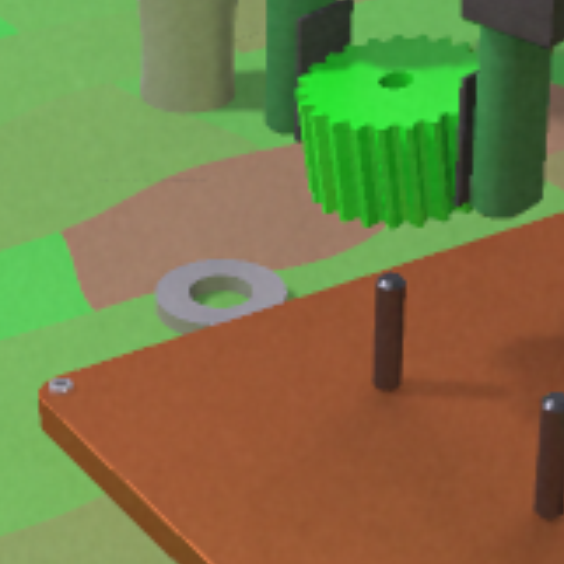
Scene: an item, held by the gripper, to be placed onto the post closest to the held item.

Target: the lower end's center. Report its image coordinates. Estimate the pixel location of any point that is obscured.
(407, 176)
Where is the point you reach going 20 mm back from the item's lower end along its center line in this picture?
(398, 94)
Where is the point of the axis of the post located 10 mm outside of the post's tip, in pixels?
(392, 236)
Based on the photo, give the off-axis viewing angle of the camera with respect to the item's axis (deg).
60 deg
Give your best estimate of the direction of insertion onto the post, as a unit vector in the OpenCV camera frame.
[-0.04, 0.92, 0.40]
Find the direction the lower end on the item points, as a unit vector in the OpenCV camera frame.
[0.09, 0.89, 0.45]
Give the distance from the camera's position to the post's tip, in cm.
50.6 cm
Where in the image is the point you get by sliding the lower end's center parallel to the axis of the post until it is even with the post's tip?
(402, 279)
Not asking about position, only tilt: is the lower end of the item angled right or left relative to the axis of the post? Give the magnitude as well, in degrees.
right, 8 deg
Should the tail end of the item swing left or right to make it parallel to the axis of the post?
right
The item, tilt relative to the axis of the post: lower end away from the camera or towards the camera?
away
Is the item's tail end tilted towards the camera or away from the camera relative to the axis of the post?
towards
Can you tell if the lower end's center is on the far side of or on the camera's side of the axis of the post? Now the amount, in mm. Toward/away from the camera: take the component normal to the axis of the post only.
camera's side, 0.9 mm
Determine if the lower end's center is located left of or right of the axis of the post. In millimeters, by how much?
right, 2.5 mm
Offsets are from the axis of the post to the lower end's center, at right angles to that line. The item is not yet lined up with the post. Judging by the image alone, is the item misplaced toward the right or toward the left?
Toward the right
